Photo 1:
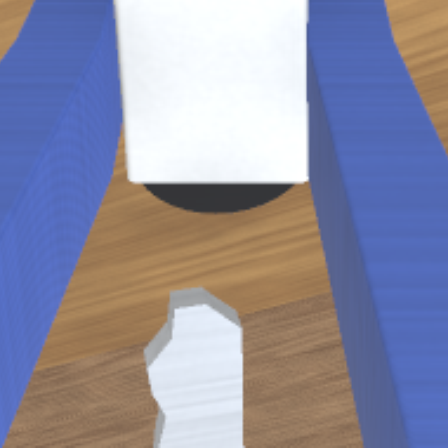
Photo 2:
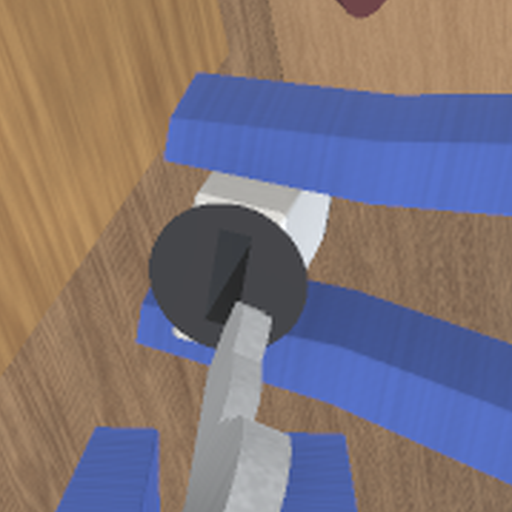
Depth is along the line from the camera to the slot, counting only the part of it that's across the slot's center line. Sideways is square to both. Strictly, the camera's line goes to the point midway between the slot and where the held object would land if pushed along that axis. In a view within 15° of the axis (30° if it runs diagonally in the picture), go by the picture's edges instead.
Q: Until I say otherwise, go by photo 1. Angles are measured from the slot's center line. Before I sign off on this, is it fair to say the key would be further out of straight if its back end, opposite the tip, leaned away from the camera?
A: No

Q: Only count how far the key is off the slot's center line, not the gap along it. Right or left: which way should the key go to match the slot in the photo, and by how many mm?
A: Right, 3.4 mm

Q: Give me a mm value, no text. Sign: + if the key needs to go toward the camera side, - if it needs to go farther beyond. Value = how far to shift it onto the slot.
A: -3.8

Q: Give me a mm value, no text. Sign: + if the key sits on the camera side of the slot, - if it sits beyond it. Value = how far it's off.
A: 3.8

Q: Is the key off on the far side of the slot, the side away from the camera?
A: No
